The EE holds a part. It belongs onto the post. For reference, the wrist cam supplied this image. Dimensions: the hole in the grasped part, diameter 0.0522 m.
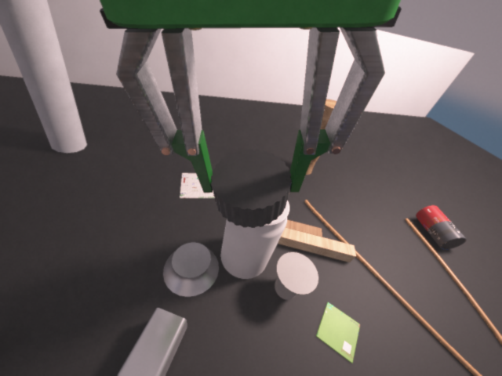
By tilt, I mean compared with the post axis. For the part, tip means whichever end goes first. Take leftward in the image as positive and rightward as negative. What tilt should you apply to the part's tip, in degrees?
8.5°
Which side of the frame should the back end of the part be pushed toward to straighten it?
Right
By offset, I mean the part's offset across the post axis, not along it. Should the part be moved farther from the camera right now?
Yes
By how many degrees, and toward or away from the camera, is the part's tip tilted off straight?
10.5 degrees, away from the camera.
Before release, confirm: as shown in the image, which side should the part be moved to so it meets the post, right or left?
Right
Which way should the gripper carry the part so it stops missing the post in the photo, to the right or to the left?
It should carry it to the right.
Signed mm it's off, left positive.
10.0 mm
